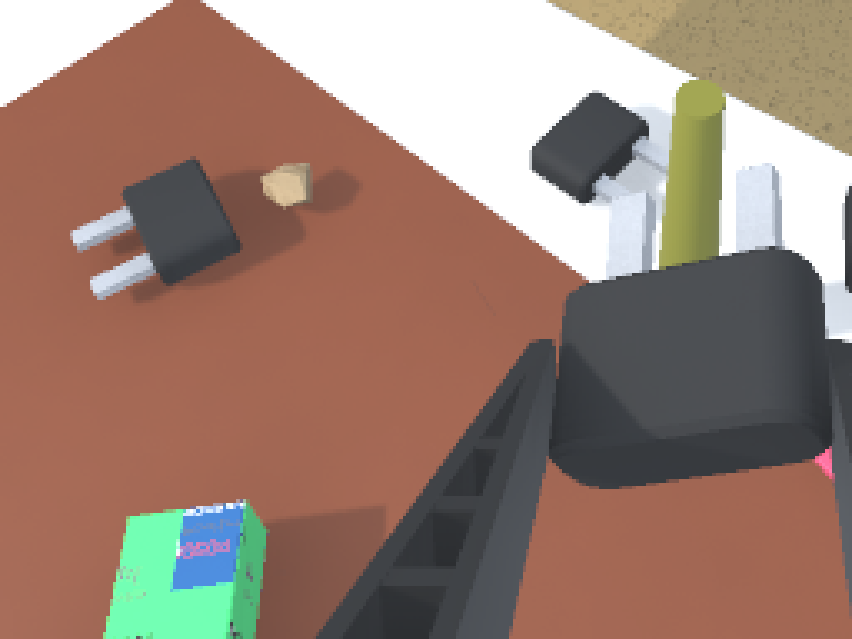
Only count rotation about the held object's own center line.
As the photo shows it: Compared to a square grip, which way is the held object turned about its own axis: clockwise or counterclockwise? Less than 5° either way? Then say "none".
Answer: counterclockwise
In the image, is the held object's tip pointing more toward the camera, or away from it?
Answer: away
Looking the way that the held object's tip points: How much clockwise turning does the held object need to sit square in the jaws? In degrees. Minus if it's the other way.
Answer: 22
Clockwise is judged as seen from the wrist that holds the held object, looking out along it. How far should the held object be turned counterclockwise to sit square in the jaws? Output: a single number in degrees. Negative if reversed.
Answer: -22
